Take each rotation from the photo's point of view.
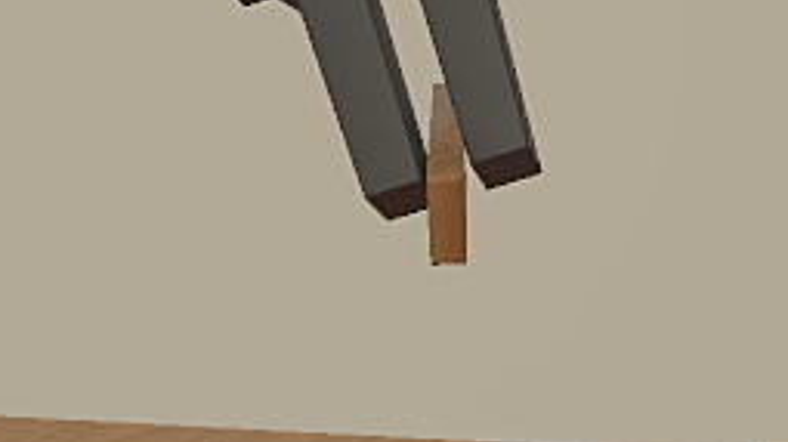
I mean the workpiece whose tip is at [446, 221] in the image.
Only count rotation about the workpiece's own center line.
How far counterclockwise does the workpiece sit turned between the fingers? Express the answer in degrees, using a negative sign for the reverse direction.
-15
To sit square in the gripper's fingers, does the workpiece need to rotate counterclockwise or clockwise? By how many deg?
15° counterclockwise
